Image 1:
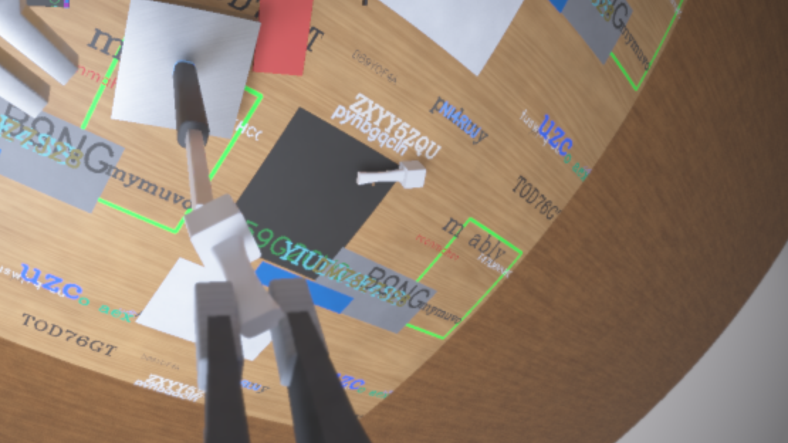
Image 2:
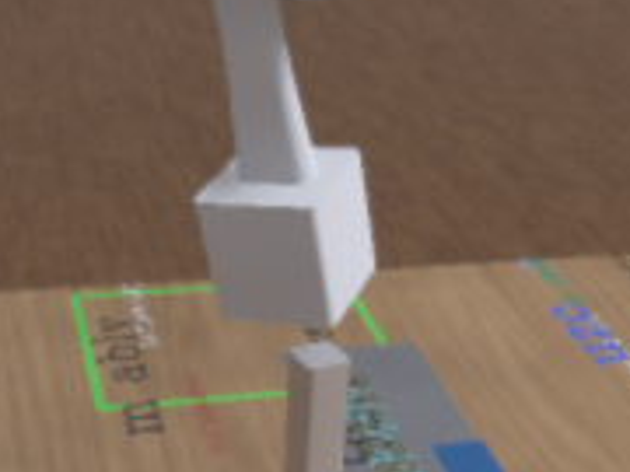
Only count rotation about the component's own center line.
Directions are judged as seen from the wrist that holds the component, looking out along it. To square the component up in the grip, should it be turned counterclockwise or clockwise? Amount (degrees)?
25° clockwise
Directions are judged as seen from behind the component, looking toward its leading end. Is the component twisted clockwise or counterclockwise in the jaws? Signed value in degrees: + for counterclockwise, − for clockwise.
25
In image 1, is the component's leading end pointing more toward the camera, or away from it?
Away
